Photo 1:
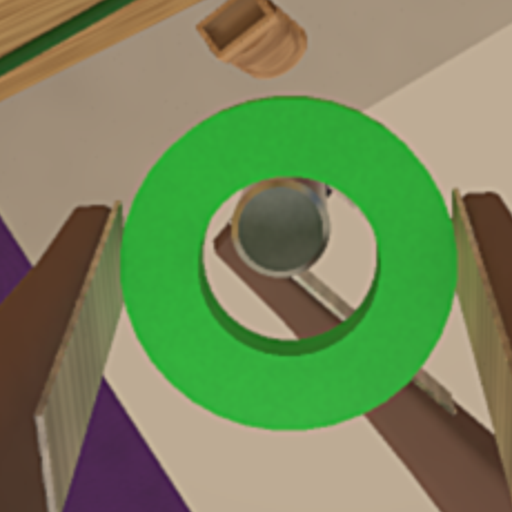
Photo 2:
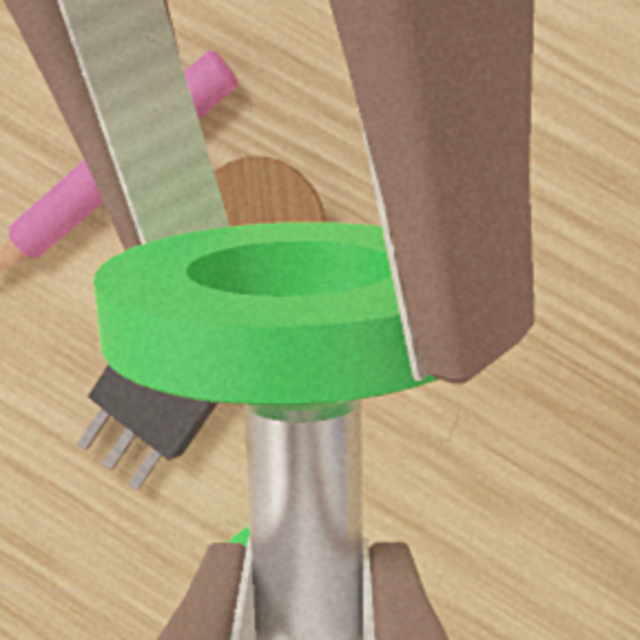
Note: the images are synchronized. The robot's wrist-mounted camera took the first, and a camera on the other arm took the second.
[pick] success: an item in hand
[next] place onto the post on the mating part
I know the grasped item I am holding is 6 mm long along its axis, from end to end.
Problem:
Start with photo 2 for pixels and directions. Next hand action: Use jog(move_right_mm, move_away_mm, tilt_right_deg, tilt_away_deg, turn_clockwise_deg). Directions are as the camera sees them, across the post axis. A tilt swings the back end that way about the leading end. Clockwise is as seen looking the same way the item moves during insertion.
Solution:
jog(0.6, 1.9, 0, 0, 0)
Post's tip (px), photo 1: (280, 229)
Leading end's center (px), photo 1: (290, 254)
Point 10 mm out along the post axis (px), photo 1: (278, 247)
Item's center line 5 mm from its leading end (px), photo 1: (289, 264)
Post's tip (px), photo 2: (302, 391)
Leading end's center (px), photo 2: (294, 336)
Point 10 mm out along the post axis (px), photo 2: (299, 280)
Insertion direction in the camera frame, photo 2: [0.01, 0.90, 0.43]
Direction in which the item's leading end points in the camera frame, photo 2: [0.02, 0.90, 0.43]
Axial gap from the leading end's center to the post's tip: 6 mm
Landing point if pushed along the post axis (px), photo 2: (296, 399)
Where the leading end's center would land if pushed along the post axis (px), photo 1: (291, 244)
